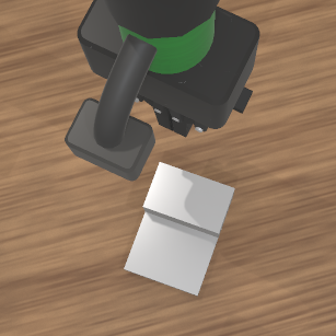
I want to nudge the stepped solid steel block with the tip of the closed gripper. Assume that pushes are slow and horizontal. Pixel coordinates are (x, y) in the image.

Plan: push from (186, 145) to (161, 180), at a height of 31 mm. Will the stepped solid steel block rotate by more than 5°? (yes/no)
yes
